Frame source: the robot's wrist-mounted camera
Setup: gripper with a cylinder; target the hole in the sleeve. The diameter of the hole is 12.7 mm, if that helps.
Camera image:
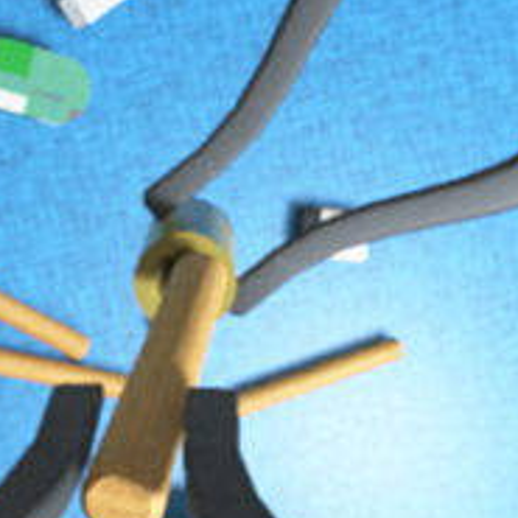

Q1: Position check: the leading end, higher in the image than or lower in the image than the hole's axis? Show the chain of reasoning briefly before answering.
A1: Leading end at (200, 275), hole at (184, 283)
Gap along the axis ≈ 2.5 mm
Pushed straight in, it lands at (200, 271)
Its miss has a component of 11.3 px up in the image
Scale that way ≈ 4.63 px/mm
Offset = 11.3 / 4.63 = 2.4 mm
=> higher

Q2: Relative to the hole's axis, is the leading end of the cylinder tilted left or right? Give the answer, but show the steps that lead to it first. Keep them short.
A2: Leading end at (200, 275)
50 mm back along its center line: (163, 380)
If it were straight, that would be at (192, 354)
The difference has a component of 29.4 px left
At about 6.27 px/mm, that's 29.4 / 6.27 = 4.7 mm
Its back end leans asin(4.7 / 50) = 5° that way, so its leading end points right
=> right

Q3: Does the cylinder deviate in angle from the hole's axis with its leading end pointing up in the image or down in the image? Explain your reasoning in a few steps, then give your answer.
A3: Leading end at (200, 275)
50 mm back along its center line: (163, 380)
If it were straight, that would be at (192, 354)
The difference has a component of 26.9 px down in the image
At about 5.93 px/mm, that's 26.9 / 5.93 = 4.5 mm
Its back end leans asin(4.5 / 50) = 5° that way, so its leading end points up in the image
=> up
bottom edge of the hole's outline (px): (184, 312)
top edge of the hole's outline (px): (184, 253)
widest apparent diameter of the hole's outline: 61 px
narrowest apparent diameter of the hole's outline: 58 px
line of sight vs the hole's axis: 15°
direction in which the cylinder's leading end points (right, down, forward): [0.15, -0.33, 0.93]
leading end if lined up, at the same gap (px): (184, 286)
